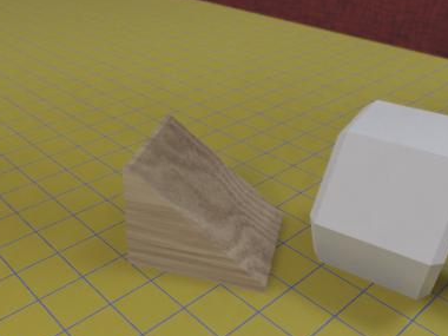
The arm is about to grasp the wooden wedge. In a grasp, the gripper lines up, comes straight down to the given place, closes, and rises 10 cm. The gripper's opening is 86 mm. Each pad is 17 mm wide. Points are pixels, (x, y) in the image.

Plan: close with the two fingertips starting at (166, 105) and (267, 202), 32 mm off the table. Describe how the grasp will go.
It slips out of the fingers as they lift.
